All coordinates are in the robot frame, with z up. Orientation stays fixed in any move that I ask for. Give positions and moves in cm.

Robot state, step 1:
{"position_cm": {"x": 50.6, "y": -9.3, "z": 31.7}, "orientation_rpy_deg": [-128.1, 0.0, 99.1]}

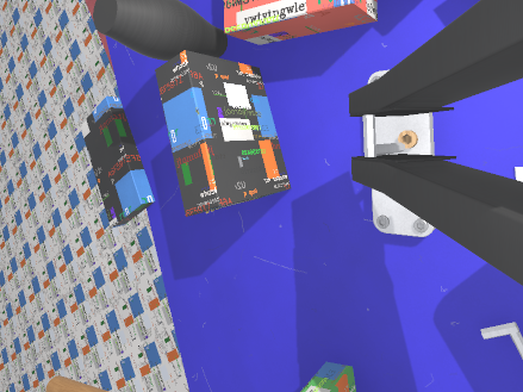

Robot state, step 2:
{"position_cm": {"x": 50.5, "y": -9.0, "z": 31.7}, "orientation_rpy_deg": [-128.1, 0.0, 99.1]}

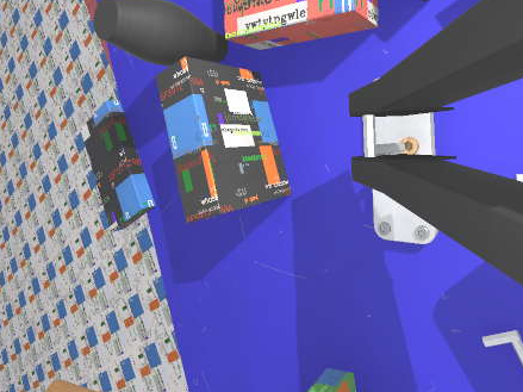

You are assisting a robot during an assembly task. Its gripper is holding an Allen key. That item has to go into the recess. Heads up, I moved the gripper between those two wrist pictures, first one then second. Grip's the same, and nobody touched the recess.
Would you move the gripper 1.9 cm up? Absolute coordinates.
{"x": 50.5, "y": -9.0, "z": 33.6}
